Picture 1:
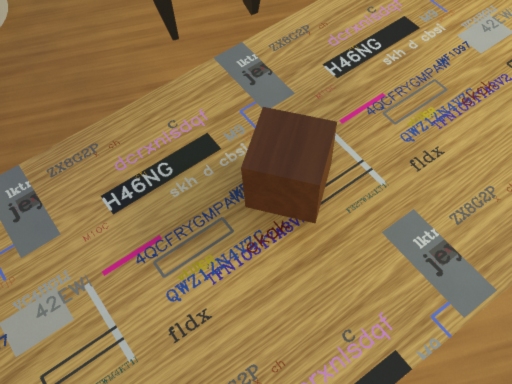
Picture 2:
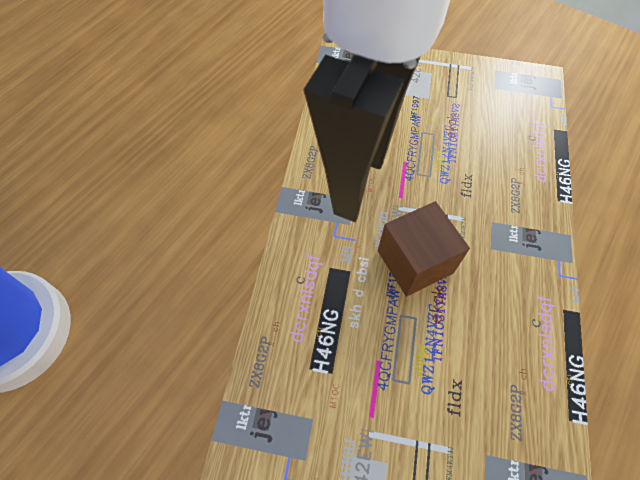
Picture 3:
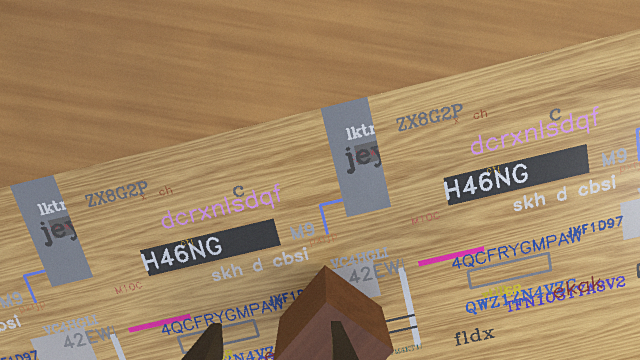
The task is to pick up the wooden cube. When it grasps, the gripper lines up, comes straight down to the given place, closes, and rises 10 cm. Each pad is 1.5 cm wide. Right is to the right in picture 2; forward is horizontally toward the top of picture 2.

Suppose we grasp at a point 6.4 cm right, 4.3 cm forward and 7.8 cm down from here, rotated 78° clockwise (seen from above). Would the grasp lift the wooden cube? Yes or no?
No

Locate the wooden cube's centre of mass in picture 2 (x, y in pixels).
[420, 249]
